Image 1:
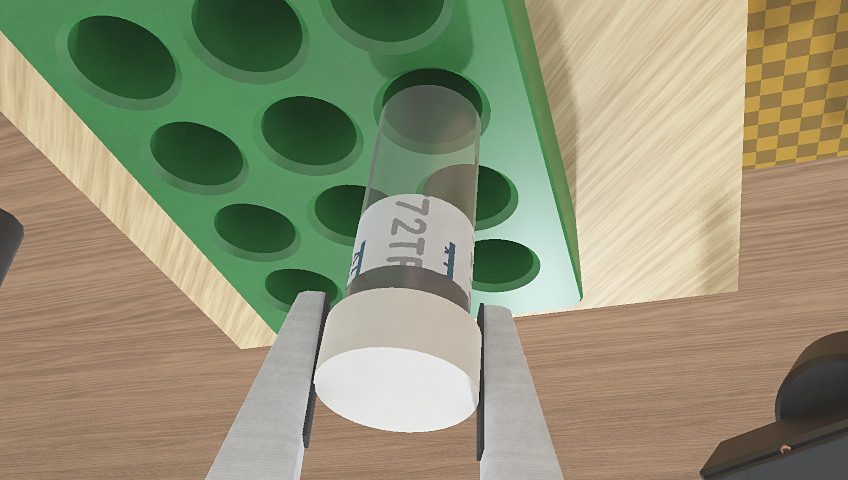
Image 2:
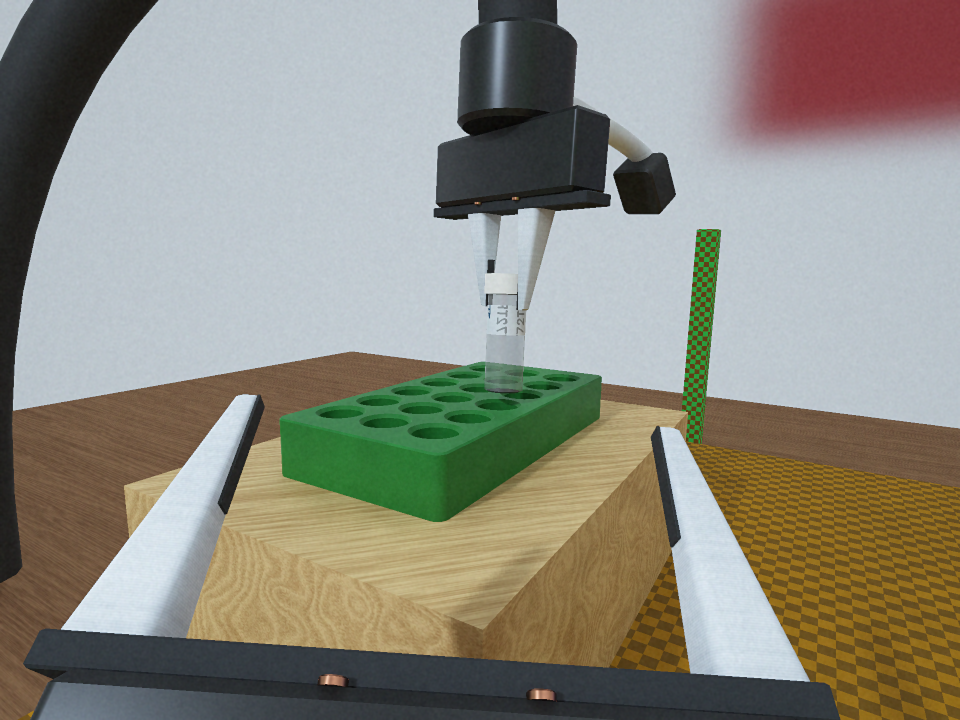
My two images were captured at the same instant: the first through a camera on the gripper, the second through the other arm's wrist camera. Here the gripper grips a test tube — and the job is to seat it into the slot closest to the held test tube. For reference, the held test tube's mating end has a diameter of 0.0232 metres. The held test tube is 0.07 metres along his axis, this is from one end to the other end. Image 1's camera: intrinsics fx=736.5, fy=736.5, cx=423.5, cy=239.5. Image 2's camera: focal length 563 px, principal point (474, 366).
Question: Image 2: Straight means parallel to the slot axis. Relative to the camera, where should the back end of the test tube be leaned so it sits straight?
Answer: Toward the camera
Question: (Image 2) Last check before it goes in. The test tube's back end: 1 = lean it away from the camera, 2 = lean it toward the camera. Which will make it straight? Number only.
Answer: 2
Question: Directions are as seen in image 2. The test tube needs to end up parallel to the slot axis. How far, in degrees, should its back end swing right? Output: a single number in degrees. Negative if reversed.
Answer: -1
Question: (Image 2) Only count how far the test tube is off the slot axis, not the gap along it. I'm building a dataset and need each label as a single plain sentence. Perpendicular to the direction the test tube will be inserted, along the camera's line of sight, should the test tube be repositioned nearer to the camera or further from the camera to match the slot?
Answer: It should be repositioned nearer to the camera.
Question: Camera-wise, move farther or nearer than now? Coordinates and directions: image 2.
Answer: Nearer
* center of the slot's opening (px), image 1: (431, 113)
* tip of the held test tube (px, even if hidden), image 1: (430, 123)
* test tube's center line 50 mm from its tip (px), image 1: (408, 297)
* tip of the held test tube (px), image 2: (503, 390)
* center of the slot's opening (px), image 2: (497, 404)
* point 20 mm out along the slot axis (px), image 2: (498, 372)
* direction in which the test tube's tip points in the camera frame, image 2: [-0.04, 0.99, 0.11]
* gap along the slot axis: 7.8 mm
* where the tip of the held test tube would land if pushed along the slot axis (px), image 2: (502, 403)
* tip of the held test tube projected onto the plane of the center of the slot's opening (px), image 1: (432, 100)
